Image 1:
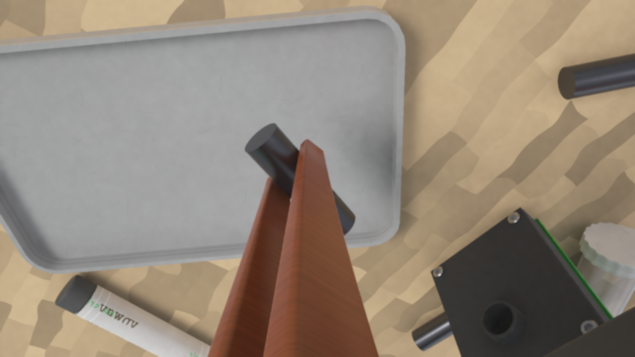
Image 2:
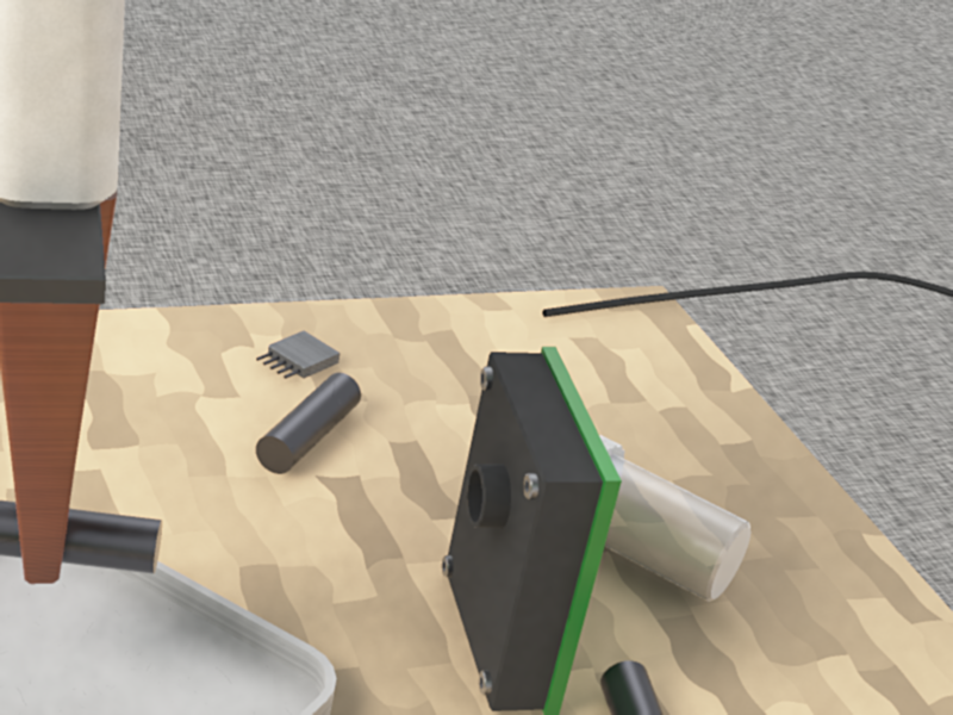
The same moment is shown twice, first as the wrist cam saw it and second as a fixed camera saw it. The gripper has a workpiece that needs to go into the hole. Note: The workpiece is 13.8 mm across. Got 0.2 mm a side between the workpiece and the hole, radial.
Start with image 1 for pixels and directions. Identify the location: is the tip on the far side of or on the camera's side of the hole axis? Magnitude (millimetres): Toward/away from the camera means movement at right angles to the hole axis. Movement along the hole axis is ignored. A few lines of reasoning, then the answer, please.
Image 1: tip at [340, 225], hole at [497, 318]
Image 2: tip at [158, 546], hole at [475, 495]
Let g be the gap along the axis, d the offset away from image 1's camera, and s the offset downward in image 1
s ≈ 5.6 mm
In image 1 it looks 62.1 mm out along the axis: 0.62 g + 0.78 d - 0.02 s = 62.1
In image 2 it looks 80.1 mm out along the axis: 0.96 g + 0.05 d - 0.27 s = 80.1
Solving: g = 84.4 mm, d = 12.7 mm
Final answer: 12.7 mm to the far side
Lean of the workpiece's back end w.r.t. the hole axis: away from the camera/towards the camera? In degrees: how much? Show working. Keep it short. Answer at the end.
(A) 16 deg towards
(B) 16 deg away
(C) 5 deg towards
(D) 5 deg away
If it were straight, the workpiece would be seen about 61° from end-on
It's seen about 56° from end-on
Its back end leans 61 - 56 = 5° towards the camera, so its tip points away from the camera
Final answer: C
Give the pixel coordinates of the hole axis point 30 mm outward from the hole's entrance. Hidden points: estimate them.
[455, 288]
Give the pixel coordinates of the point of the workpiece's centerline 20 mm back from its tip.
[309, 191]
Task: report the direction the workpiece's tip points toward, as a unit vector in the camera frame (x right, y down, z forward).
[0.59, 0.67, 0.46]
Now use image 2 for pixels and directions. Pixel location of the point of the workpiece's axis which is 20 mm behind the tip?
[78, 537]
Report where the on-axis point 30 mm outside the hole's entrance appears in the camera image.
[366, 495]
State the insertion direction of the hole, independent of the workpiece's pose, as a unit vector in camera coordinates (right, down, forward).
[0.96, 0.03, 0.28]
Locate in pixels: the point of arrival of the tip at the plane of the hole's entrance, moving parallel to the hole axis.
[478, 544]
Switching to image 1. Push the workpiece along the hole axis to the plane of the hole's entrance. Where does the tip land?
[471, 315]
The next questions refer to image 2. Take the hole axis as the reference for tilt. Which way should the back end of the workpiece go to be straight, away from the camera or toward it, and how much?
Toward the camera, 10 degrees.
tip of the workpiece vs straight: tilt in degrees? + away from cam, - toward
-10°
